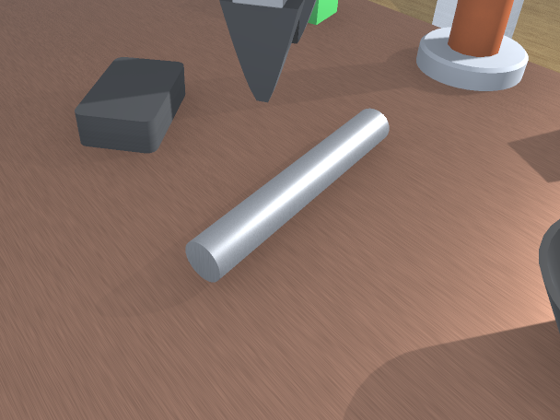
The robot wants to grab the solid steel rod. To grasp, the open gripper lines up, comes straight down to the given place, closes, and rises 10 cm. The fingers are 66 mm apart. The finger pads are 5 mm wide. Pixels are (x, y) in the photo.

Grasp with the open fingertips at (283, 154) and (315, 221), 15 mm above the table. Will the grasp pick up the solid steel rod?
No
